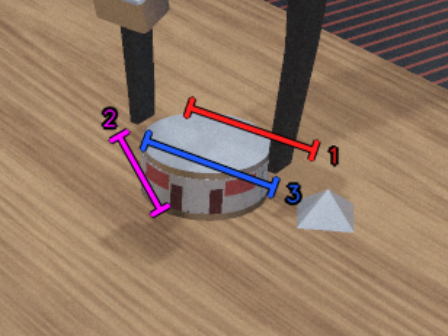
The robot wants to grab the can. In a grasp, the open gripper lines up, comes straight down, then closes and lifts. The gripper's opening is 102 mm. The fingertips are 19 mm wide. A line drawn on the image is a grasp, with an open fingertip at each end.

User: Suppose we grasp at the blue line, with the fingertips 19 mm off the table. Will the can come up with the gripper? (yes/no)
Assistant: yes
